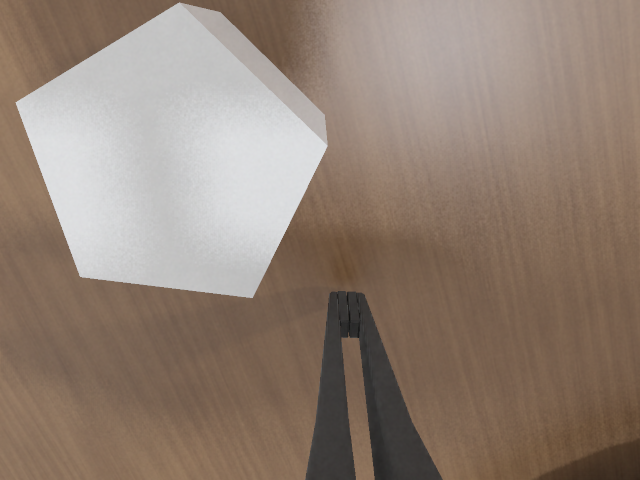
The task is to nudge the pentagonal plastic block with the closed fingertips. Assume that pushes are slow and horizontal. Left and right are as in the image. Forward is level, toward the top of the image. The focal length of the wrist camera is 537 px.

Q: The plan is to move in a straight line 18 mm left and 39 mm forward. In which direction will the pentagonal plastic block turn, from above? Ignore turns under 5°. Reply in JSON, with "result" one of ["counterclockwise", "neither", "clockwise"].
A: {"result": "counterclockwise"}
